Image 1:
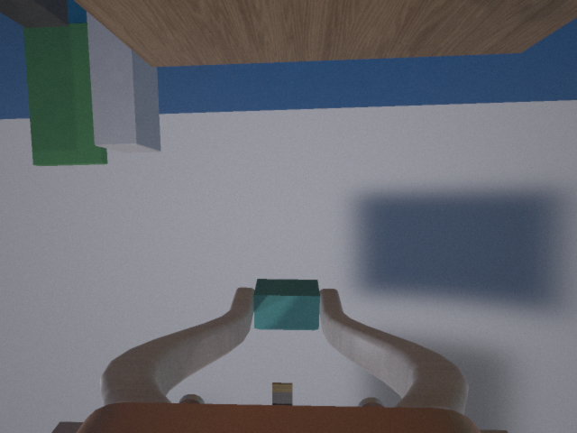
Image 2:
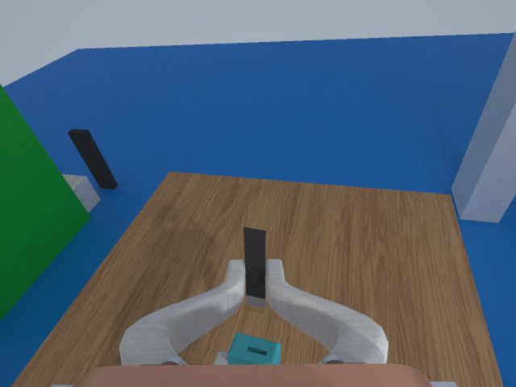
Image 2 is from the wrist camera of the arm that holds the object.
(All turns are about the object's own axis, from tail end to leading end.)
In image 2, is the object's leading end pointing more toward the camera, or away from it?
Away

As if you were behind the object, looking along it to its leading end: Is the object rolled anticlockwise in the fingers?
No

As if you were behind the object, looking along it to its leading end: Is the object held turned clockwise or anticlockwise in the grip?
Clockwise
